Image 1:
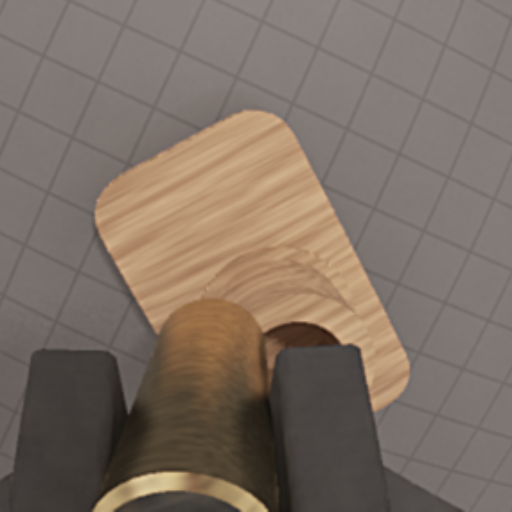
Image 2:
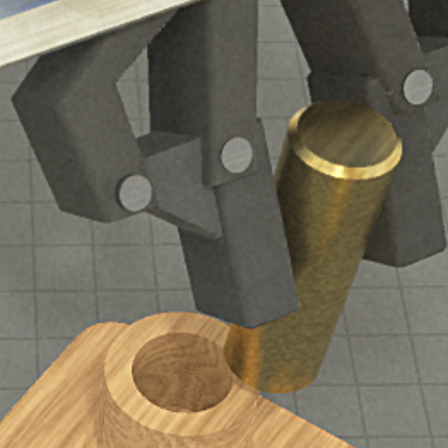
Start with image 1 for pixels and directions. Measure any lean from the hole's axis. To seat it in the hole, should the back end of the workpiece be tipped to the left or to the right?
right
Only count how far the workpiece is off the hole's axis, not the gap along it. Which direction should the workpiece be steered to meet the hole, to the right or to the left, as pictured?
It should be steered to the right.
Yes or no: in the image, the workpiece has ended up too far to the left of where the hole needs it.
Yes
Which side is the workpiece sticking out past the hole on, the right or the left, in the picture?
left
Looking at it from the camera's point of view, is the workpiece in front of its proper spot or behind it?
front
